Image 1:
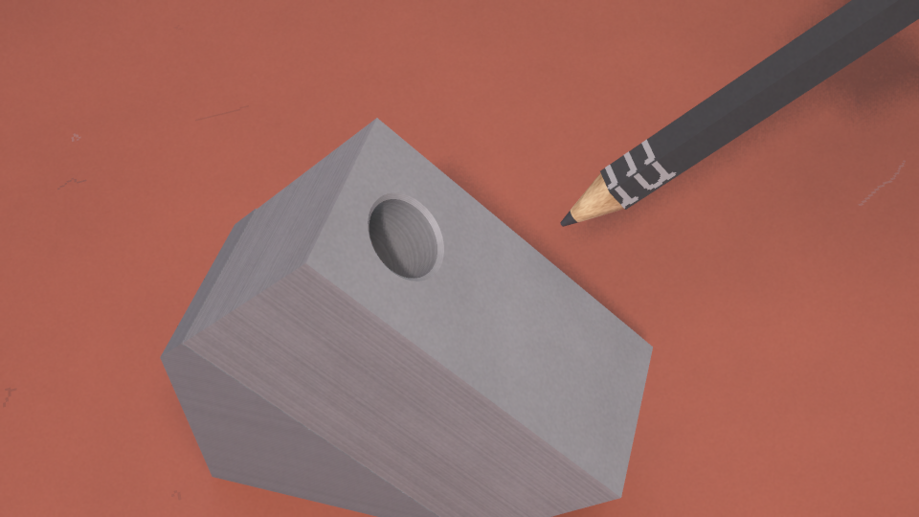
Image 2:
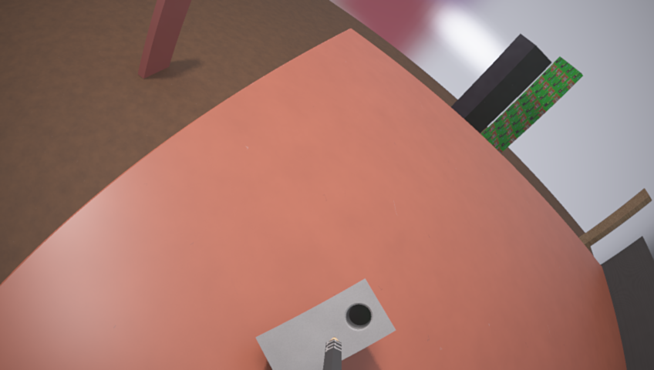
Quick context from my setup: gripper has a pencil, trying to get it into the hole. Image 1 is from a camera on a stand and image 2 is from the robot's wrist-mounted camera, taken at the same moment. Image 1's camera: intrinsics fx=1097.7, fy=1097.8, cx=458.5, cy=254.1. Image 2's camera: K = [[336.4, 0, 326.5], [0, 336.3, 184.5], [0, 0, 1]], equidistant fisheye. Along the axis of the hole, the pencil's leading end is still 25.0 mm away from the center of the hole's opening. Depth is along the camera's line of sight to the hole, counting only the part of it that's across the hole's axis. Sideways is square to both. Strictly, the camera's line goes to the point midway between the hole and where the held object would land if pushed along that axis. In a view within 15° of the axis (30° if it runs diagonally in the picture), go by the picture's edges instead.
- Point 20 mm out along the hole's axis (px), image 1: (476, 194)
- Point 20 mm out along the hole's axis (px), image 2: (357, 318)
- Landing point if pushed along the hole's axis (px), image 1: (471, 273)
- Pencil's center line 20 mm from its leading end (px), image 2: (333, 354)
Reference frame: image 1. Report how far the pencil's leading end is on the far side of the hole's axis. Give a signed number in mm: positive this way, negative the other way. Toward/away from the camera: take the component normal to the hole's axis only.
10.0
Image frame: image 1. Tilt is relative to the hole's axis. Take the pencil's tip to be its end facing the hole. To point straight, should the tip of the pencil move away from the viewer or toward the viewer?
away
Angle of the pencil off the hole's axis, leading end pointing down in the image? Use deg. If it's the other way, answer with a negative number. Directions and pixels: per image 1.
5
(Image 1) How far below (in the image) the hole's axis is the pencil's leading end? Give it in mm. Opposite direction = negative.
11.9
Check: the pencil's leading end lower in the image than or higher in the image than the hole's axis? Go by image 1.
Lower
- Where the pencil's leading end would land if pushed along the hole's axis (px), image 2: (338, 332)
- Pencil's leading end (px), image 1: (561, 224)
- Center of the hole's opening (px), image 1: (406, 236)
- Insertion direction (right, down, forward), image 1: [-0.63, 0.35, 0.69]
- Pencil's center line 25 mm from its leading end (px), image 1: (680, 145)
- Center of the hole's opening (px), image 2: (358, 316)
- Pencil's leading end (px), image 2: (334, 337)
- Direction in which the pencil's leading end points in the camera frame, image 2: [0.05, 0.02, 1.00]
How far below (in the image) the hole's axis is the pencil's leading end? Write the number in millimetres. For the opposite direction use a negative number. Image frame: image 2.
9.9
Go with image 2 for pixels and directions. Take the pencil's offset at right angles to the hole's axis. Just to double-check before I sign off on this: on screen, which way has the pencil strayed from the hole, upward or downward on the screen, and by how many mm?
Downward, 9.9 mm
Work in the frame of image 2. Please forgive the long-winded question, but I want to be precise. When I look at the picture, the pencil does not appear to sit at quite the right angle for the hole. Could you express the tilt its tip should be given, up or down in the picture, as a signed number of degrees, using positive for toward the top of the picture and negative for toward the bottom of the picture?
-18°
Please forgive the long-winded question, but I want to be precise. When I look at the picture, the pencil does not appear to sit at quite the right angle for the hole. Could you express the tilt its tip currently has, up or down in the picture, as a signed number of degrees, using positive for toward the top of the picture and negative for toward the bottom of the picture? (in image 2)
+18°
